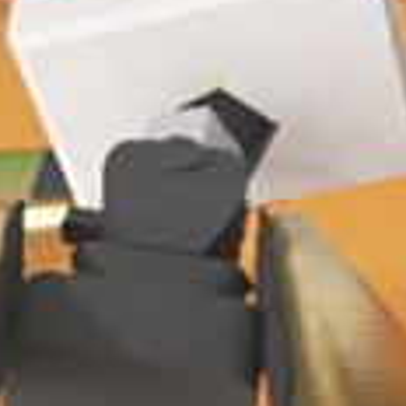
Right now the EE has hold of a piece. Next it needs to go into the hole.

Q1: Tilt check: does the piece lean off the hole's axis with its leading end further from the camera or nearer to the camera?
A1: Nearer

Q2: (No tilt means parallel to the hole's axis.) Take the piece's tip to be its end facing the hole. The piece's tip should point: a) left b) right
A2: a

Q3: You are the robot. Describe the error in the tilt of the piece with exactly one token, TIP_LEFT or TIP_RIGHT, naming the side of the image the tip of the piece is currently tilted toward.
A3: TIP_RIGHT

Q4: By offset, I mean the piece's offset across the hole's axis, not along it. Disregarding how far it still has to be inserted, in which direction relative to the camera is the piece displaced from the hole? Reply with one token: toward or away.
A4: toward

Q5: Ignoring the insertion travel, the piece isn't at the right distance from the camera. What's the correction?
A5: Move it farther from the camera.

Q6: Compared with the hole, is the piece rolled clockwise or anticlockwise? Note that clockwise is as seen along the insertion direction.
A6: Clockwise

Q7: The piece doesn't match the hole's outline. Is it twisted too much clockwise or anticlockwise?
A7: clockwise
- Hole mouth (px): (215, 138)
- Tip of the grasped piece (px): (192, 137)
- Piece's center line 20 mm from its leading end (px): (163, 258)
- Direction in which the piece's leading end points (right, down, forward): [0.20, -0.65, 0.73]
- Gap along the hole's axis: 4 mm
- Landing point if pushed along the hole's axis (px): (192, 117)
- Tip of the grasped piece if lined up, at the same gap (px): (215, 159)
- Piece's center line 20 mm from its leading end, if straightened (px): (192, 255)
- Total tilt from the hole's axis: 9.2°
